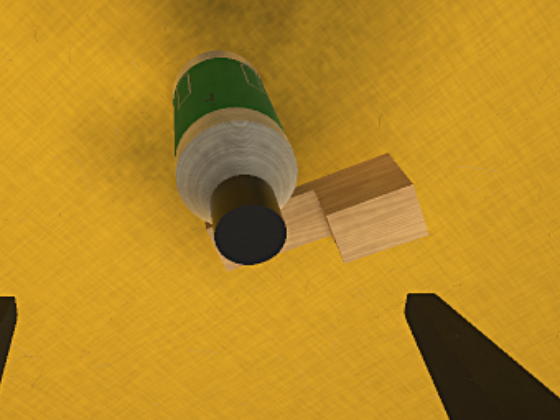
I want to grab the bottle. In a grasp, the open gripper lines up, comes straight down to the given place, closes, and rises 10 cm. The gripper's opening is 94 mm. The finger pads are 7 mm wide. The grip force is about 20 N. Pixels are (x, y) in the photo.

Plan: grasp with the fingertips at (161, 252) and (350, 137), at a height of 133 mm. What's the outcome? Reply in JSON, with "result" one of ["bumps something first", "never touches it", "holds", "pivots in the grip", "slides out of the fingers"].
{"result": "holds"}
